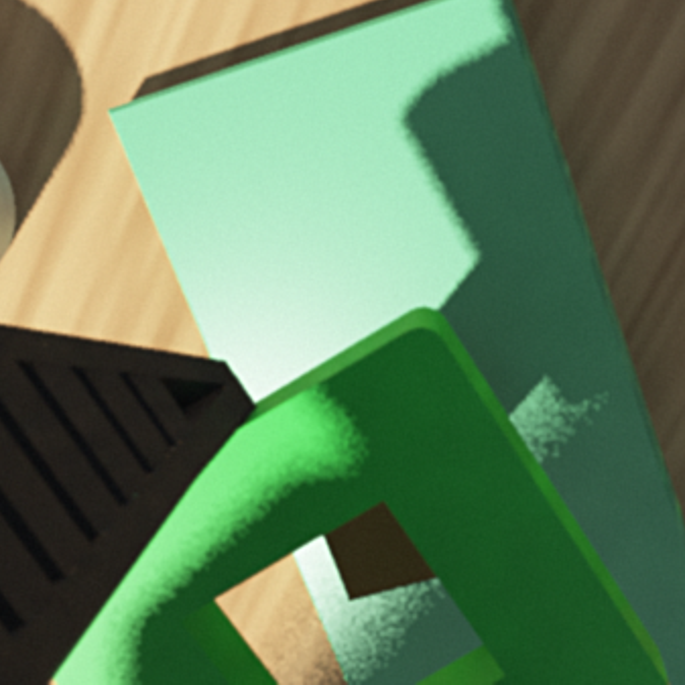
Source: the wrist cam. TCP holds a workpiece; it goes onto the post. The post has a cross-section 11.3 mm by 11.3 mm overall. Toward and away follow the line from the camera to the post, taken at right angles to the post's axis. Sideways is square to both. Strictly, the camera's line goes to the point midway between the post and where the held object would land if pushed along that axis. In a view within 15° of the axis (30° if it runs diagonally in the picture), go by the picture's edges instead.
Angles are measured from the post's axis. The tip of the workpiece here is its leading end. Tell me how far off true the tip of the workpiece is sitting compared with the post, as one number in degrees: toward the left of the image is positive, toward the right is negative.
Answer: 7°
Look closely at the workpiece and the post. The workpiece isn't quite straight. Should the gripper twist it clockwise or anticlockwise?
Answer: clockwise
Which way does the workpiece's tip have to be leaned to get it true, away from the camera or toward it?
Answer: Toward
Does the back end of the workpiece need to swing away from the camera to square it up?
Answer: Yes
